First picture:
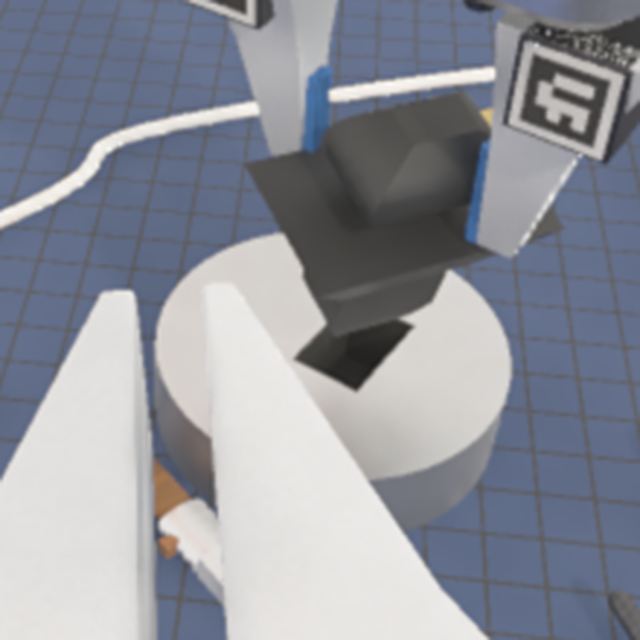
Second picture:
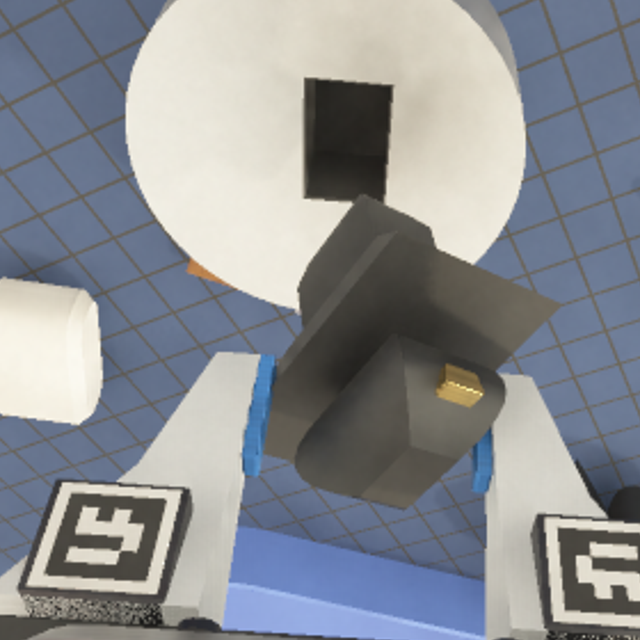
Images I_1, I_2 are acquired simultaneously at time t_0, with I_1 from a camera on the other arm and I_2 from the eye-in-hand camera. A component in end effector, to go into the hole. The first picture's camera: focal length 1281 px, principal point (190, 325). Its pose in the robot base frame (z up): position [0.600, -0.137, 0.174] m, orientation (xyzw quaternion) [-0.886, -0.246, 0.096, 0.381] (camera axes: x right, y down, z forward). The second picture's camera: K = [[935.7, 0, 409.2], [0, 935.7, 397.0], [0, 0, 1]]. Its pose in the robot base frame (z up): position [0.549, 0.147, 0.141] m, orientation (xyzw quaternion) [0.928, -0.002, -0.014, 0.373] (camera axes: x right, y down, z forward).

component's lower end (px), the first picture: (361, 304)
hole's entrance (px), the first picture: (354, 342)
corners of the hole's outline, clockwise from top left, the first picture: (353, 297), (413, 325), (356, 390), (294, 358)
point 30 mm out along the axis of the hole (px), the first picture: (370, 237)
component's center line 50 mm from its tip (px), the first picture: (428, 136)
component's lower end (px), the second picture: (358, 240)
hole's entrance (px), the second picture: (346, 144)
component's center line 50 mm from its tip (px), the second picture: (403, 455)
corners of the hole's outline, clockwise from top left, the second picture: (306, 79), (391, 87), (382, 203), (305, 196)
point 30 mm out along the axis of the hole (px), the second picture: (333, 232)
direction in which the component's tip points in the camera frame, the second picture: [-0.17, -0.76, 0.63]
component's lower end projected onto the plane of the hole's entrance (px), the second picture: (365, 183)
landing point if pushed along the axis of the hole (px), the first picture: (351, 371)
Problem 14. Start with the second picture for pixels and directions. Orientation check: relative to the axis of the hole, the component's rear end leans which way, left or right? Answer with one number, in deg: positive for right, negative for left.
12
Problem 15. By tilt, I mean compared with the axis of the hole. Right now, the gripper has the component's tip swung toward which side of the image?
Left
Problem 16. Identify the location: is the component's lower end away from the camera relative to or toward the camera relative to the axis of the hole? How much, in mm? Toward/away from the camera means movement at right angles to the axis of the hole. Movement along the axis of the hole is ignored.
away, 8.0 mm
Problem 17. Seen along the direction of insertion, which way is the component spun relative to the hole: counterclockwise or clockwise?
It's spun clockwise.
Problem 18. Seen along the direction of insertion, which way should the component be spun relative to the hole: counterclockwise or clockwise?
It should be spun counterclockwise.
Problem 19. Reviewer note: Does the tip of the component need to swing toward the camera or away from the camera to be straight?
The tip needs to swing 4° away from the camera.
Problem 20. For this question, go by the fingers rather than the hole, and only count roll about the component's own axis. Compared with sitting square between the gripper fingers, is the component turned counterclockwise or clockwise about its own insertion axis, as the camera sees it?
Clockwise
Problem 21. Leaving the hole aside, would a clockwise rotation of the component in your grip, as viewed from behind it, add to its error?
Yes
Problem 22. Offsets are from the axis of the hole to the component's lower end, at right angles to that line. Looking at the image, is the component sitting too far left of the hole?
No
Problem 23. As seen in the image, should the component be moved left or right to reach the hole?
Left
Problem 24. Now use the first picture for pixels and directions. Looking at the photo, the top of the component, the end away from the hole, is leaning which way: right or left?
right
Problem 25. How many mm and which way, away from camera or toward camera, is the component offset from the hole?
9.2 mm toward the camera.
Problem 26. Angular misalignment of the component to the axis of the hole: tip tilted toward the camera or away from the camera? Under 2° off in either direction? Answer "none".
away
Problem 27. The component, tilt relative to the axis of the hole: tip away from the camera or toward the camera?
away
